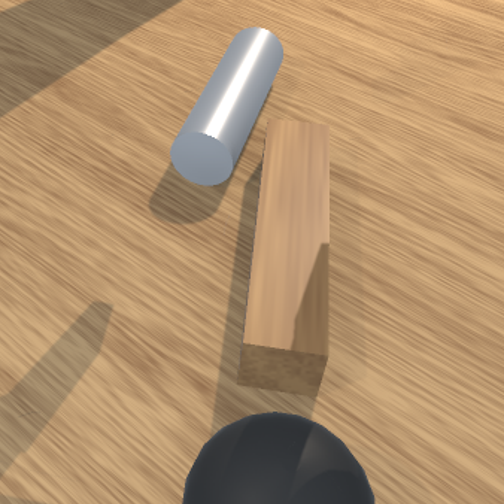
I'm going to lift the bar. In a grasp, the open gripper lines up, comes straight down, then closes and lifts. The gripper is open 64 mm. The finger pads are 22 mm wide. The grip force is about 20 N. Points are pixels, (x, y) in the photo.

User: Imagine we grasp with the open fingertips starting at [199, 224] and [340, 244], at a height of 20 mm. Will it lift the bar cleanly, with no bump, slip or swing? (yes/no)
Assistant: yes
